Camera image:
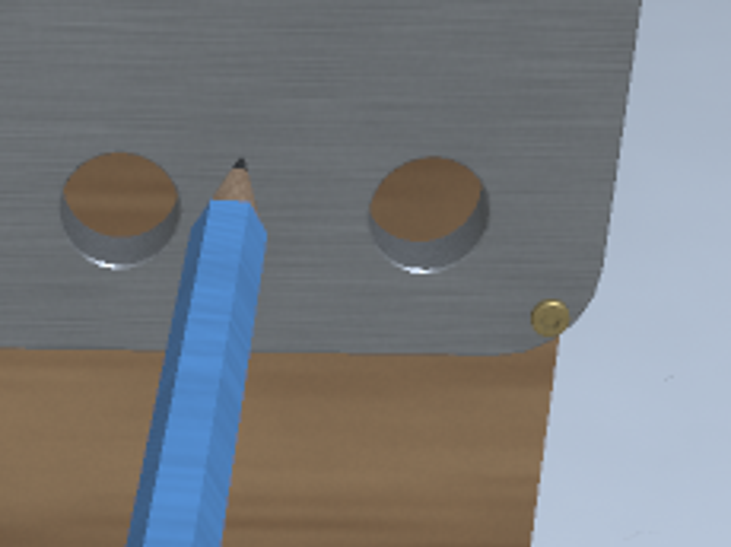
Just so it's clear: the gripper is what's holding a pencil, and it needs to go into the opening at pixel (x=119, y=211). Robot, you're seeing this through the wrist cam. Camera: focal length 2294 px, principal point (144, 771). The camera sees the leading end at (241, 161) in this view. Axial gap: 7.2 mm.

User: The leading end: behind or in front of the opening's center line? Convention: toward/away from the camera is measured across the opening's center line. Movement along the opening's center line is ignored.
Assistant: in front
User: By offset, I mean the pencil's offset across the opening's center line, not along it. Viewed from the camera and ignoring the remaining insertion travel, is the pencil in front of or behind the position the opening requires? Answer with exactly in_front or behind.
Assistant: in_front
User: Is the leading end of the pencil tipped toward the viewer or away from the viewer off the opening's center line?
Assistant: toward
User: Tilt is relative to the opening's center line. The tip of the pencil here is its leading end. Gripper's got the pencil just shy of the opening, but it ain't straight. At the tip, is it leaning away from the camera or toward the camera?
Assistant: Toward
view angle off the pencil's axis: 25°
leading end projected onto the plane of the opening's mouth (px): (239, 135)
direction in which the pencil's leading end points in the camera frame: [0.11, -0.64, 0.76]
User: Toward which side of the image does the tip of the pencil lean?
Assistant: Right
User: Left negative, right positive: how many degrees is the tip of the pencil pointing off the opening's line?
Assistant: 6°
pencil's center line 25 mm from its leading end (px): (222, 270)
